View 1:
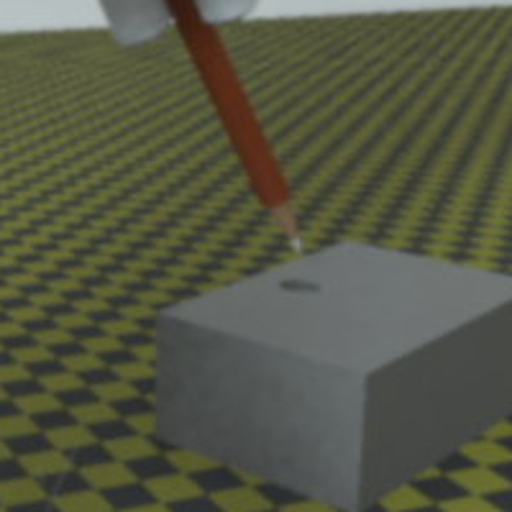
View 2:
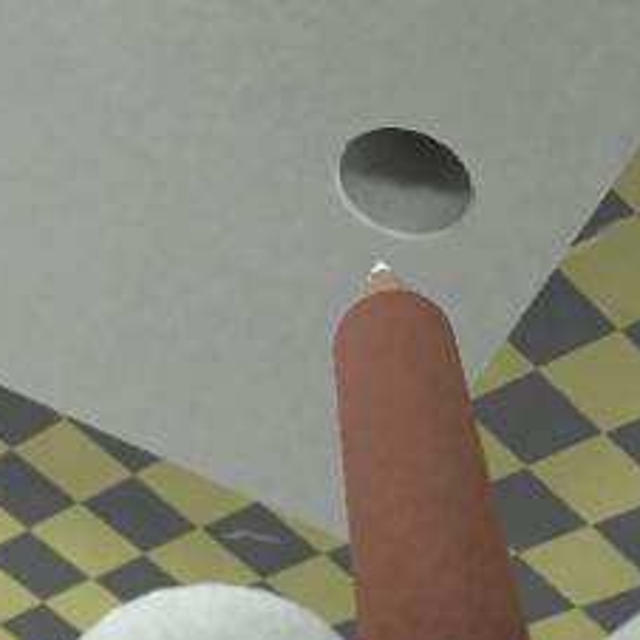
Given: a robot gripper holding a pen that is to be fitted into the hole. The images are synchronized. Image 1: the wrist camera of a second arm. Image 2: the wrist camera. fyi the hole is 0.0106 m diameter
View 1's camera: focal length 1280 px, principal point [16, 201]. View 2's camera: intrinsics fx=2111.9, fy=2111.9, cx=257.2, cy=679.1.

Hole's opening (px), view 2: [403, 185]
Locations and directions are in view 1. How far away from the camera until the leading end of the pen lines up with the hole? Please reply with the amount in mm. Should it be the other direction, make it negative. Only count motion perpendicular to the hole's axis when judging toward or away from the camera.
0
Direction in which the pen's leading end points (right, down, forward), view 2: [0.00, -0.46, 0.89]
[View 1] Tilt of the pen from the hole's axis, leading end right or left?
Right
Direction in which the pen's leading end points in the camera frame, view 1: [0.44, 0.73, 0.52]
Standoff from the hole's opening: 9 mm
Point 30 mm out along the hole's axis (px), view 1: [306, 173]
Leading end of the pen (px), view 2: [380, 267]
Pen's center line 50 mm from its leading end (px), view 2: [424, 528]
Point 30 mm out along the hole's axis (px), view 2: [298, 473]
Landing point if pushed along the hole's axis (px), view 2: [410, 183]
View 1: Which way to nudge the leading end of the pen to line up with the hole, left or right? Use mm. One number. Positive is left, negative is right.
-1
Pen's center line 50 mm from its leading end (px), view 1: [231, 102]
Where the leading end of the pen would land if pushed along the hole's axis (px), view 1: [298, 285]
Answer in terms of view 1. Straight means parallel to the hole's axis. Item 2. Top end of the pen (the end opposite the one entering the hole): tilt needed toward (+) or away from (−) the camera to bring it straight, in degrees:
-26°
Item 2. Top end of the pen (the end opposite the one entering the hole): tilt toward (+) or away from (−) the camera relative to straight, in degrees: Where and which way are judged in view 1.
26°
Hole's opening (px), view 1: [301, 285]
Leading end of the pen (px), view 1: [300, 251]
